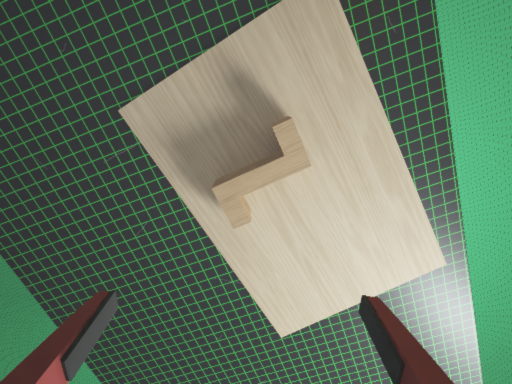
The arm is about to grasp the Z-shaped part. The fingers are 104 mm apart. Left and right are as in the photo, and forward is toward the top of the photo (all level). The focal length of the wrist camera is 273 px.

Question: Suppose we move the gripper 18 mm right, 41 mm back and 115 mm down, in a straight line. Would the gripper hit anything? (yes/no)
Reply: no

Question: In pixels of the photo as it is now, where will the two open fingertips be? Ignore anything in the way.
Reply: [208, 245] and [327, 247]
